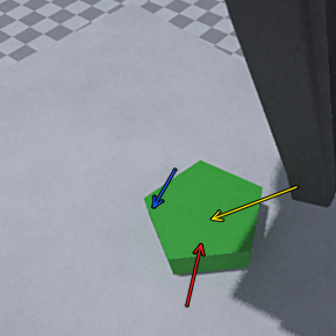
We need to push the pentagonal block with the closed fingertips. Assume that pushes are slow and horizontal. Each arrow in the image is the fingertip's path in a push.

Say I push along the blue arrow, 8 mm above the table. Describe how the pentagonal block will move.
It slides, and turns counterclockwise by about 20° (seen from above).
